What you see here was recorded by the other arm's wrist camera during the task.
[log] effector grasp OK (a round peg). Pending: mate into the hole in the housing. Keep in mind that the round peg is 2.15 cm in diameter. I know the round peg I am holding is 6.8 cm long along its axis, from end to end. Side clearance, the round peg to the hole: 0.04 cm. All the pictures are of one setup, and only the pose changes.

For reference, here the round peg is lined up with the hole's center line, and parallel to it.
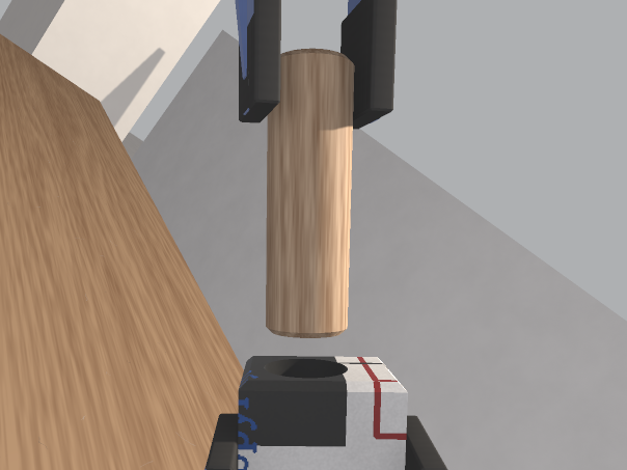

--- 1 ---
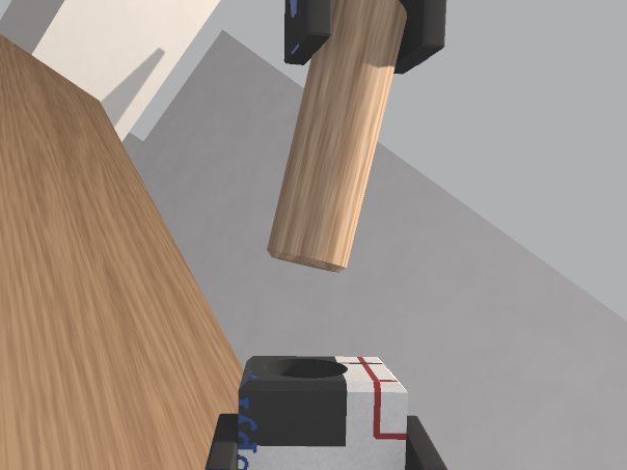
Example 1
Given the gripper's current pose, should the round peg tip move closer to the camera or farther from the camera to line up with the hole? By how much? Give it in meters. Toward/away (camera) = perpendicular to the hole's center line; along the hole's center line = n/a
Closer, 0.0020 m

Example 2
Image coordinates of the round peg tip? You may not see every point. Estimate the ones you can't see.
(305, 264)

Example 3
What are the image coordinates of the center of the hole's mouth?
(305, 367)

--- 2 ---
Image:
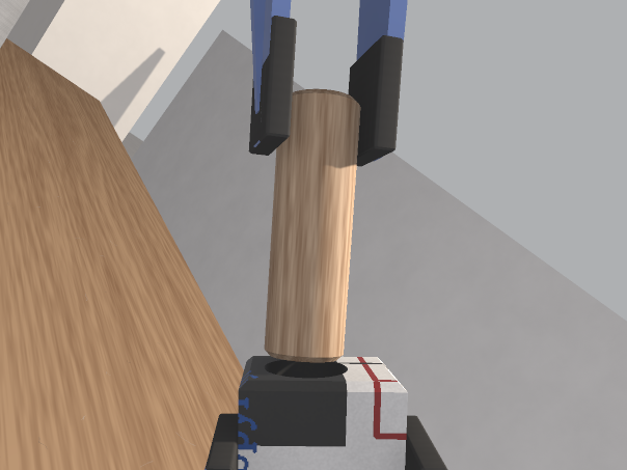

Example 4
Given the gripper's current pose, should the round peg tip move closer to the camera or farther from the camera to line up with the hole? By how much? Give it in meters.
Closer, 0.0031 m

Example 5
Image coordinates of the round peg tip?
(303, 356)

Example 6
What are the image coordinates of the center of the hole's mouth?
(305, 367)

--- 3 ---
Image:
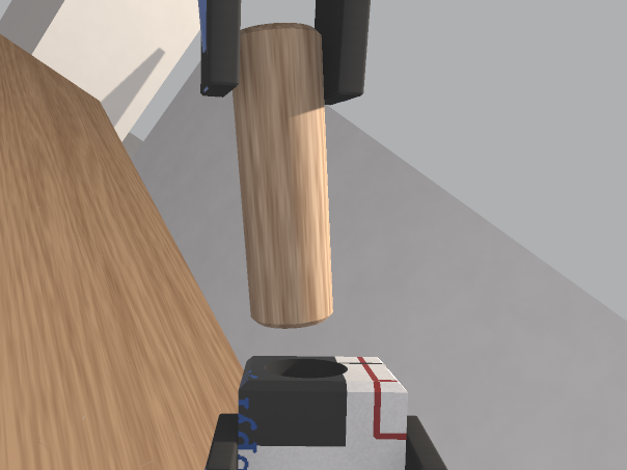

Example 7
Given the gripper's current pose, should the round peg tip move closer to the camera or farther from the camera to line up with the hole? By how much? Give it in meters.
Farther, 0.0011 m

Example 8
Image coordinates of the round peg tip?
(292, 318)

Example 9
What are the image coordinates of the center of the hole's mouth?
(305, 367)

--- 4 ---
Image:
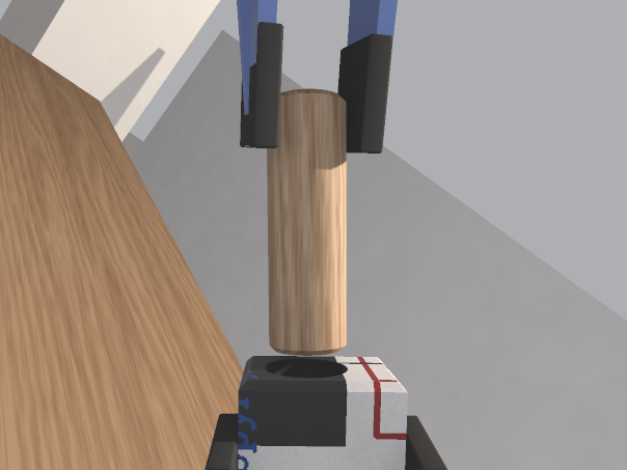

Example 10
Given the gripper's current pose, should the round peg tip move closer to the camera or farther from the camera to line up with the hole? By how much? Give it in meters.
Closer, 0.0087 m

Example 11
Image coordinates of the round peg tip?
(307, 349)

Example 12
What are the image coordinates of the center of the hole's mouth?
(305, 367)

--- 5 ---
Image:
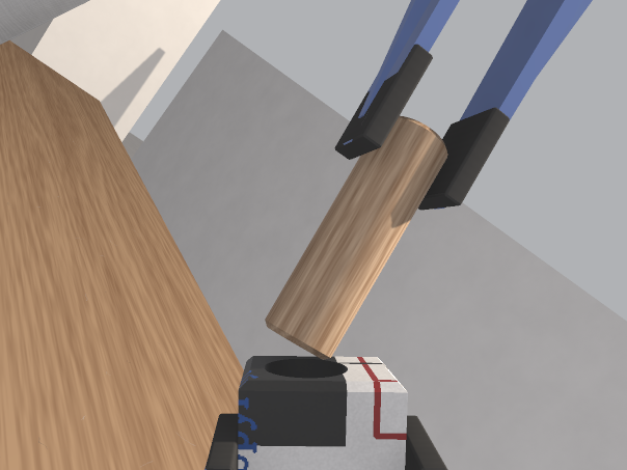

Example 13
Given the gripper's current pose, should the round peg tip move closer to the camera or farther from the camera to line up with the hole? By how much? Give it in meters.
Closer, 0.0091 m

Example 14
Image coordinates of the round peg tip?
(295, 343)

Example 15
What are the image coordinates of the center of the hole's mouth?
(305, 367)

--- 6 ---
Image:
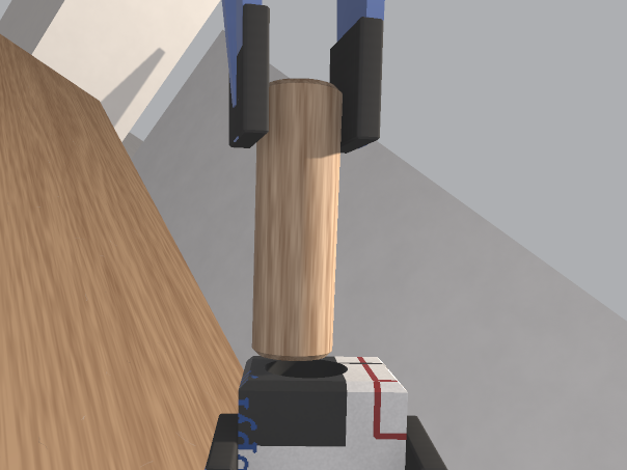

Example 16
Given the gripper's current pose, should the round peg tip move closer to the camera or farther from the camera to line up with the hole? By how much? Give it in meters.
Closer, 0.0012 m

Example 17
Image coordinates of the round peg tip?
(291, 353)

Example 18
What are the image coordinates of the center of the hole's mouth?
(305, 367)

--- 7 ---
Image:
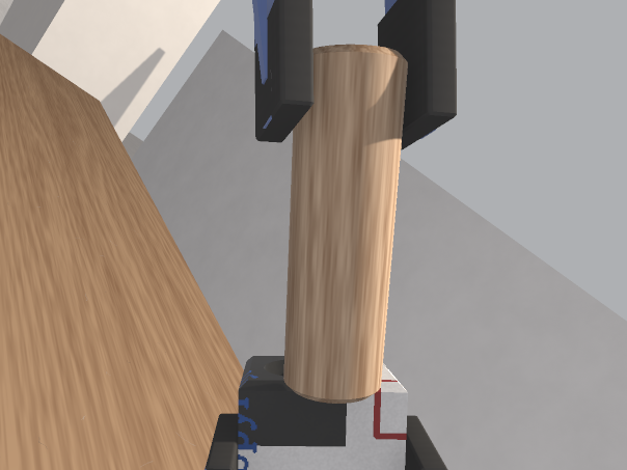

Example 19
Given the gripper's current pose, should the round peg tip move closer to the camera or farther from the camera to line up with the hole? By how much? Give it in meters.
Farther, 0.0232 m

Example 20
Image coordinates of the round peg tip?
(331, 386)

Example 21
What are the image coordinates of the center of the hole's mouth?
(305, 367)
